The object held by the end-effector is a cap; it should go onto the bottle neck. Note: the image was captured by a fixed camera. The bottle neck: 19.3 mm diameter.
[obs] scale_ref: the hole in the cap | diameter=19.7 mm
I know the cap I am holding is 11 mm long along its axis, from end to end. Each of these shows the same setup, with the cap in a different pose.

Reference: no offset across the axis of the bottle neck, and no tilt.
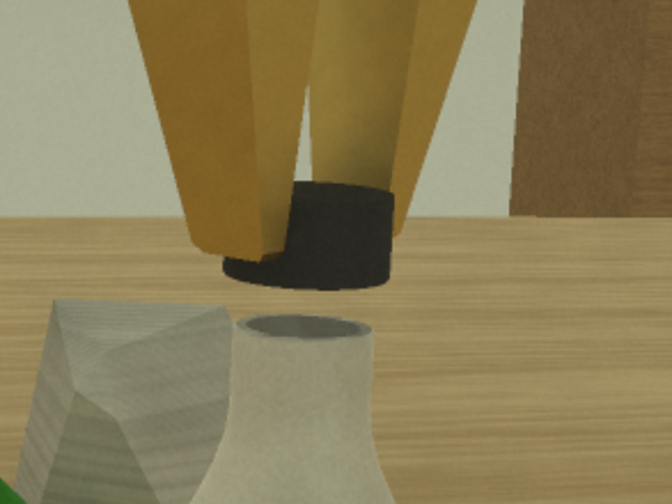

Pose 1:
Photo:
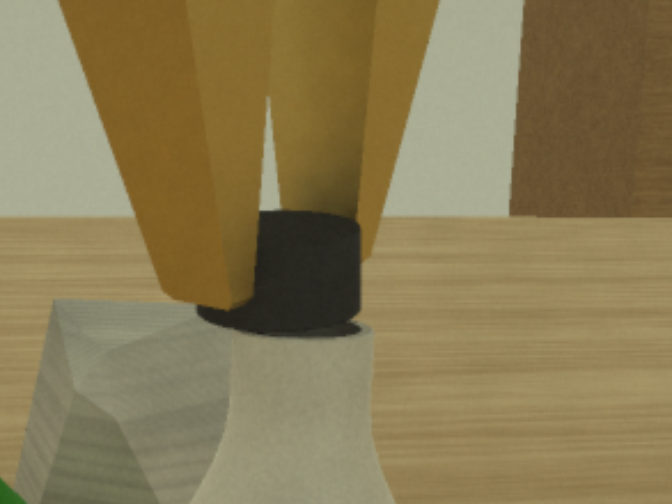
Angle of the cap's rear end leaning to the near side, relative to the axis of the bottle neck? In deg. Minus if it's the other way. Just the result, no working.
5
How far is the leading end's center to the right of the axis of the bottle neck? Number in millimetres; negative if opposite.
-3.5
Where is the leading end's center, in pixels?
x=278, y=310
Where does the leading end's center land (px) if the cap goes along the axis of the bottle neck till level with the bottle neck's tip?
x=278, y=321
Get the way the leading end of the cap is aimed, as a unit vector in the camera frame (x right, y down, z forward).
[0.01, 0.95, 0.31]

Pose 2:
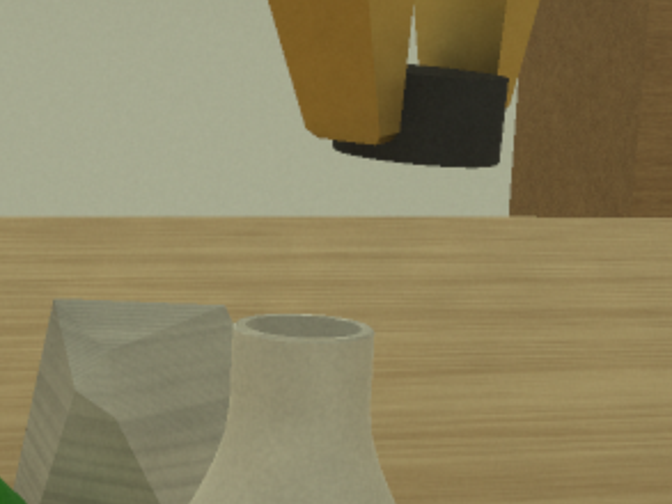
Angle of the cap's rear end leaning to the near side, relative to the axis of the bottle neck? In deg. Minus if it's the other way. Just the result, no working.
0
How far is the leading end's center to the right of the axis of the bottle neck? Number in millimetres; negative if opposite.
13.8
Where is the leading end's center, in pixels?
x=415, y=156
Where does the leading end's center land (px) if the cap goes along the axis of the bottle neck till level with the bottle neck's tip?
x=405, y=327
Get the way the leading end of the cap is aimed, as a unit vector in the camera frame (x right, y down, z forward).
[-0.09, 0.97, 0.22]

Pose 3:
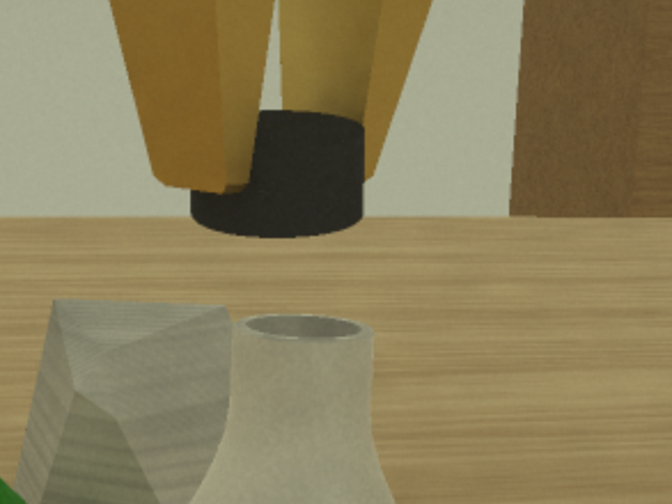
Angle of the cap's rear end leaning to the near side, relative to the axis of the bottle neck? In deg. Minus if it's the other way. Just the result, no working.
8
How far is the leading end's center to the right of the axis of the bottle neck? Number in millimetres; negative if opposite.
-4.2
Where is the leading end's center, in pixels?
x=277, y=215
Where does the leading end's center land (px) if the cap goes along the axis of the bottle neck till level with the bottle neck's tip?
x=272, y=333
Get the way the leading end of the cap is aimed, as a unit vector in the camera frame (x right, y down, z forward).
[0.00, 0.94, 0.35]

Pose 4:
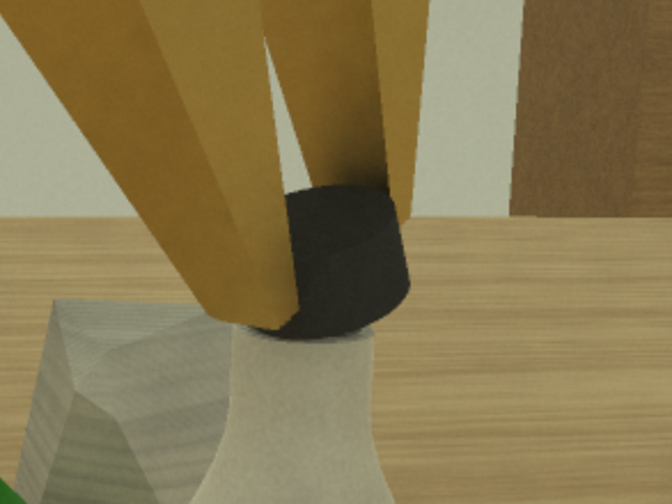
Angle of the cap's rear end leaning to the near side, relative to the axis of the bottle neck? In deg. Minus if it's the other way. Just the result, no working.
17
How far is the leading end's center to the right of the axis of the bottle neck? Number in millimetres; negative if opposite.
3.1
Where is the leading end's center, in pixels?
x=327, y=298
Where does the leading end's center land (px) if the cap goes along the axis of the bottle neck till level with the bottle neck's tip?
x=326, y=330
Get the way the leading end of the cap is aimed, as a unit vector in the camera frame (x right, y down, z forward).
[0.20, 0.85, 0.49]

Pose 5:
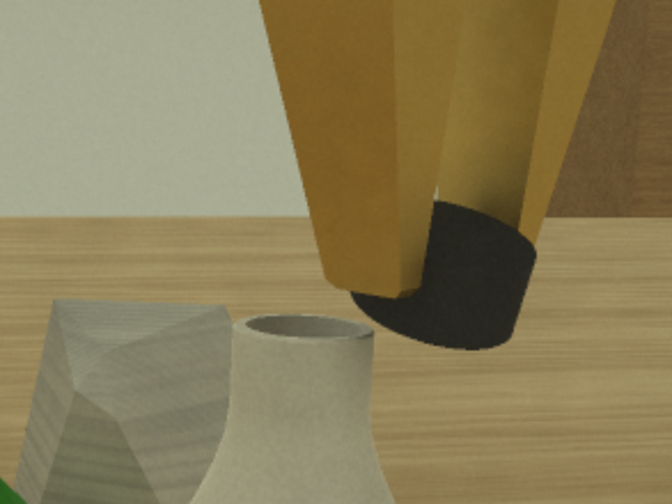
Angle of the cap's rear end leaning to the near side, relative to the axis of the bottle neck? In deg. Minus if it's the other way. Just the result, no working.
13
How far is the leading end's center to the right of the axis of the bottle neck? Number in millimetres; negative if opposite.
17.0
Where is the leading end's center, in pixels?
x=431, y=311
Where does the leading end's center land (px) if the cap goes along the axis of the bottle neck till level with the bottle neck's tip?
x=429, y=336
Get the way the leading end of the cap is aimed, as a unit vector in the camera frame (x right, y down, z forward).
[-0.23, 0.87, 0.44]

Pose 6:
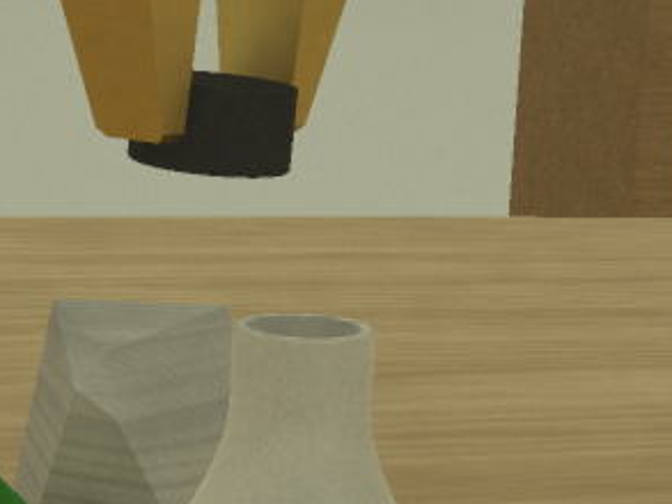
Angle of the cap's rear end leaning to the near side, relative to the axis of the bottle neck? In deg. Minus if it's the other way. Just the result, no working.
2
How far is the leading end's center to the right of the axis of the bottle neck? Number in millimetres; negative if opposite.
-13.9
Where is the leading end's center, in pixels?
x=208, y=163
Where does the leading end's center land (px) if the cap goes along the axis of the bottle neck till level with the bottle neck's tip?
x=203, y=307
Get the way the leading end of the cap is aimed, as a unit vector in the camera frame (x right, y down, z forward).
[-0.11, 0.96, 0.25]

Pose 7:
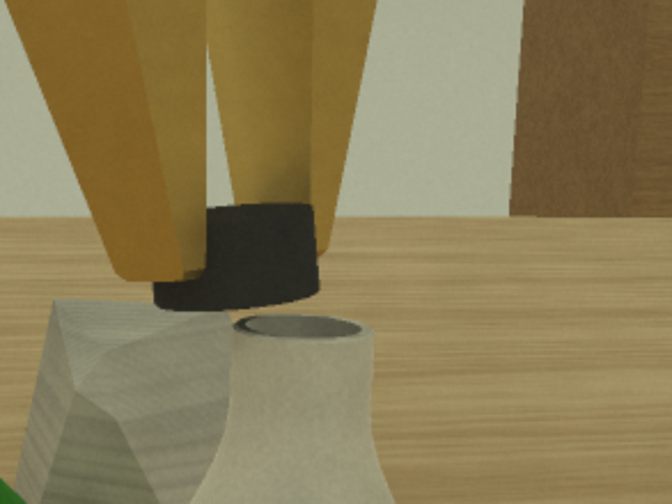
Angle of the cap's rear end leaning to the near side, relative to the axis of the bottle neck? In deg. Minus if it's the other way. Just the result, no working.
-2
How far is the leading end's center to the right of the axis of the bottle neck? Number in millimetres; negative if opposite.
-9.1
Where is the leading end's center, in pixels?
x=237, y=297
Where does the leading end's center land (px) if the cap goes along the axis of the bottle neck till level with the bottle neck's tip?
x=236, y=322
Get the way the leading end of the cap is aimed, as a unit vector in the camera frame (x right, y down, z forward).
[0.08, 0.98, 0.19]
